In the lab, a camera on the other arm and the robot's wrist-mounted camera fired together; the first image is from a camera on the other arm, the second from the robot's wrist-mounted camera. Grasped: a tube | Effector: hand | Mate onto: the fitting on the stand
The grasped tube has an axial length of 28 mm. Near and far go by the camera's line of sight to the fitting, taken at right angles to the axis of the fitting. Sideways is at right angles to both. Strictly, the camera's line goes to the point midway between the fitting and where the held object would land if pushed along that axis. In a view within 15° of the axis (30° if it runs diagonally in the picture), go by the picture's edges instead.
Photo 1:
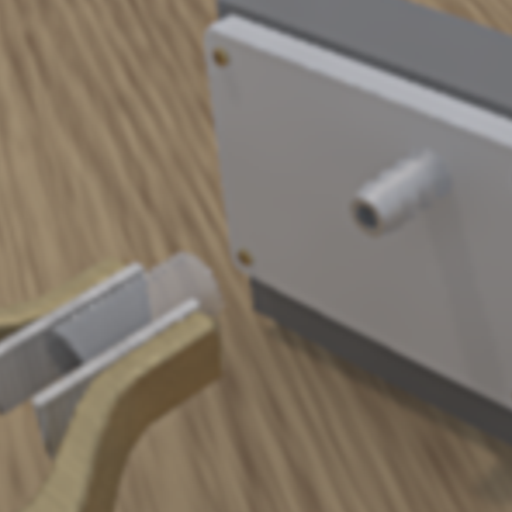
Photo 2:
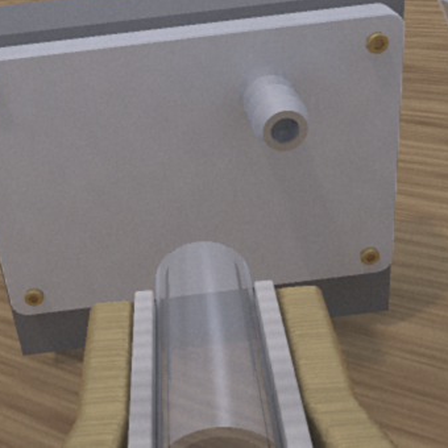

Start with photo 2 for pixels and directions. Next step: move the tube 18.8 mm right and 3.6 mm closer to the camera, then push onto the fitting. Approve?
Not yet. Tilt the tube's rear end 3.1° right, pivoting on its leading end. Then make that move, and slide it straight on.
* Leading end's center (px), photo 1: [198, 284]
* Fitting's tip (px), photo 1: [366, 217]
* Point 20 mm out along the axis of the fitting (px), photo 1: [287, 274]
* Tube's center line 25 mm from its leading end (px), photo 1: [84, 355]
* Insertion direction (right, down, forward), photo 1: [0.63, -0.42, 0.65]
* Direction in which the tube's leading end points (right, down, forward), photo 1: [0.67, -0.41, 0.62]
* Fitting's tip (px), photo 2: [285, 131]
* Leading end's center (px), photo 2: [202, 278]
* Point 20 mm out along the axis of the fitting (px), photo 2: [319, 196]
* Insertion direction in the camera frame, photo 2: [-0.06, -0.40, 0.91]
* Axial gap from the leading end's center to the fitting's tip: 24.7 mm
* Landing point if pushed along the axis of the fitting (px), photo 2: [185, 182]
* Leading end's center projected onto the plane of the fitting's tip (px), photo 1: [296, 218]
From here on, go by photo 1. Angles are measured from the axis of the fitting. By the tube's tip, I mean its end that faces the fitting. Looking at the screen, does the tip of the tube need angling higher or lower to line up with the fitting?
Higher
